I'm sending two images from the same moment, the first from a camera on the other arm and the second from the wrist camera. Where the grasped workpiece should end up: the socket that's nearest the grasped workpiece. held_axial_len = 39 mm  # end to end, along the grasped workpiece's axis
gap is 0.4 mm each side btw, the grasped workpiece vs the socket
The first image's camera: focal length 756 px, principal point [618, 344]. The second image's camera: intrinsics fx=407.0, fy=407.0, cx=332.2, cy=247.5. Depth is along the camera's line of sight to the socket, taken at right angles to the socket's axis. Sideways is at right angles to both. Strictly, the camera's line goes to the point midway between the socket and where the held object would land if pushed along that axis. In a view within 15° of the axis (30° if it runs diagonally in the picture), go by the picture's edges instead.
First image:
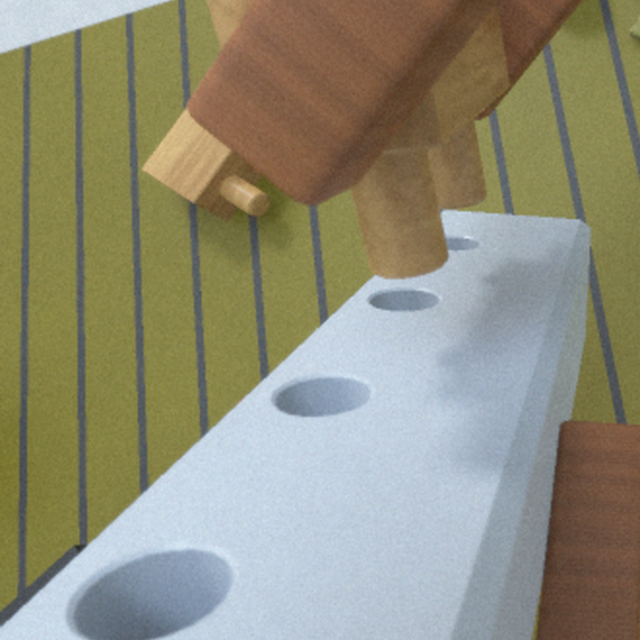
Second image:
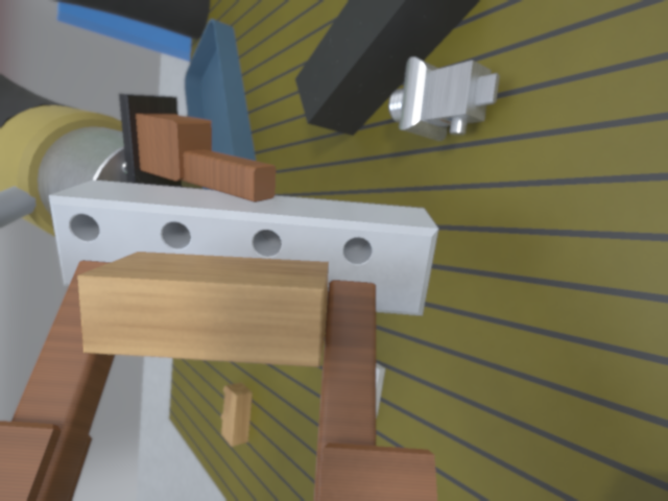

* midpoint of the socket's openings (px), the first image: [432, 267]
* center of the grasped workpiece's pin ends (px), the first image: [438, 231]
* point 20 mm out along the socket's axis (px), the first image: [427, 136]
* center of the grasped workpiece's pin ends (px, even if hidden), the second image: [246, 273]
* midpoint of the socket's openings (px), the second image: [312, 247]
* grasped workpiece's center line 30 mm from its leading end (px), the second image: [214, 307]
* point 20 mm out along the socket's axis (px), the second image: [307, 273]
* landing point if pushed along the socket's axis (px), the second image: [253, 259]
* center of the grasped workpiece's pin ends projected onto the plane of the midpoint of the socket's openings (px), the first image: [440, 312]

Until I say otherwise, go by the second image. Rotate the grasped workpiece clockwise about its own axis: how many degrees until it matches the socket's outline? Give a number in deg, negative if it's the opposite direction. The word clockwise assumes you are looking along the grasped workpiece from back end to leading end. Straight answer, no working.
+2

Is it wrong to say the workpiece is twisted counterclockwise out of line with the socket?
No

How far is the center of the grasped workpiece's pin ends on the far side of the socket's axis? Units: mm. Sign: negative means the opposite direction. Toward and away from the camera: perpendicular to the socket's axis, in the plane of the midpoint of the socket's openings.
+11.0

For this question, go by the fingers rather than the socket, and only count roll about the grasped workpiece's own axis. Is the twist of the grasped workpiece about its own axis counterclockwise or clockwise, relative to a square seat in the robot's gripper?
counterclockwise

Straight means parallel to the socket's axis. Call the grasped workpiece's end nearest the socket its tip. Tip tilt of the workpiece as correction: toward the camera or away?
As correction, the tip should be tilted 9° toward the camera.

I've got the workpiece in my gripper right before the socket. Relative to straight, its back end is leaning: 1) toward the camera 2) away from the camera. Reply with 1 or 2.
1

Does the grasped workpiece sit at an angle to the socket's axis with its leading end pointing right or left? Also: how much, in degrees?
right, 4°

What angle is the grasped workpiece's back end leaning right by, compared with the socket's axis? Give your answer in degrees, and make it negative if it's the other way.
-4

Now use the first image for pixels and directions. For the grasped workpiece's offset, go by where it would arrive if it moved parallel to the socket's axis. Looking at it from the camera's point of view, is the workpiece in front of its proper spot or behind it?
front
